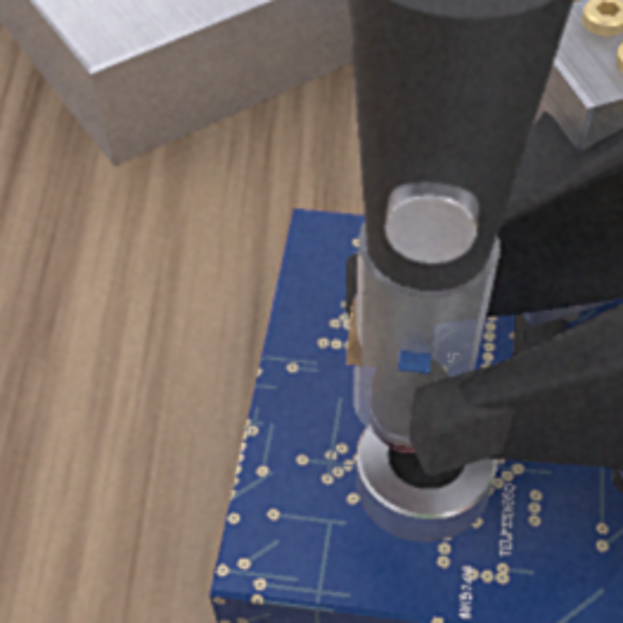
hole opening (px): [426, 455]
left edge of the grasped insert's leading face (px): [377, 423]
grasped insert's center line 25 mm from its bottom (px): [422, 298]
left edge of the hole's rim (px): [387, 450]
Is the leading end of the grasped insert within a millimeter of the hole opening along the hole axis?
no
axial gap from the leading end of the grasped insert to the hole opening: 9.1 mm
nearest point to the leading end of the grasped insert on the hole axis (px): [432, 418]
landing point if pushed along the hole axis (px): [402, 463]
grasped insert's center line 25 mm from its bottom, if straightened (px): [422, 298]
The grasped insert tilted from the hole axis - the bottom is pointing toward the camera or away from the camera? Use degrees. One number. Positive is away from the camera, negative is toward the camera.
0.0
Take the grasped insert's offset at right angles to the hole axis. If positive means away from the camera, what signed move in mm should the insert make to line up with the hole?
+1.9 mm
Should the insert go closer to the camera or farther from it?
Farther
